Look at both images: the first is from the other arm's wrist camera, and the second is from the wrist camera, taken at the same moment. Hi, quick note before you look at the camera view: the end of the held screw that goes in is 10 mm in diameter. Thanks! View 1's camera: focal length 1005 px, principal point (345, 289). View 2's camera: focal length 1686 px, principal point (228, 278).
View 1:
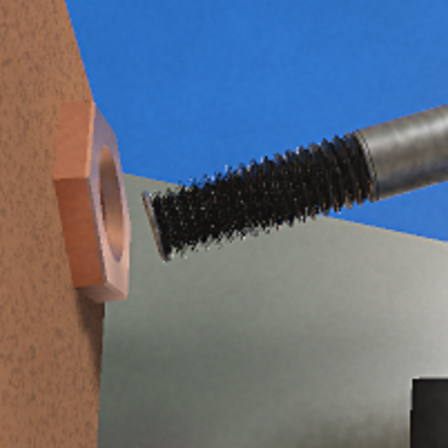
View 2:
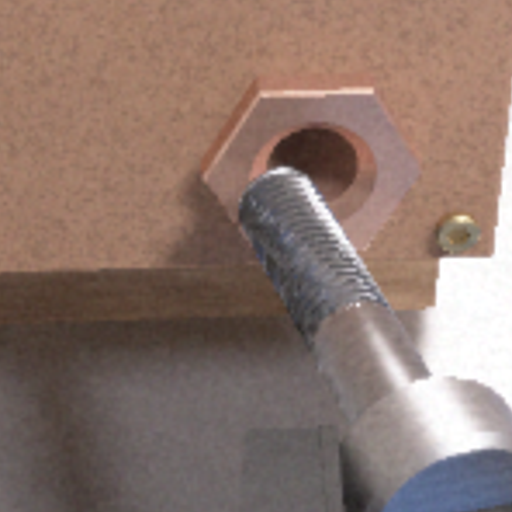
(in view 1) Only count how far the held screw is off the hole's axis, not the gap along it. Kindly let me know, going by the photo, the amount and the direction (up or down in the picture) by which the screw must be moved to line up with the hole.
Up, 3.6 mm
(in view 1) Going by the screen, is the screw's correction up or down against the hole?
The correction is up on the screen.
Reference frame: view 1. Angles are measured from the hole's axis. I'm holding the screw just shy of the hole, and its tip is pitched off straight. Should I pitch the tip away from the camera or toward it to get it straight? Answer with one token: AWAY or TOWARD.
AWAY
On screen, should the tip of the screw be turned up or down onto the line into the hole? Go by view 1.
up
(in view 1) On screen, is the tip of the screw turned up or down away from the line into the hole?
down
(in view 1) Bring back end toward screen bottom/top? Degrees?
Toward screen bottom, 10.8°
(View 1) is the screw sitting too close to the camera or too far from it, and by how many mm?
too close to the camera, 3.4 mm
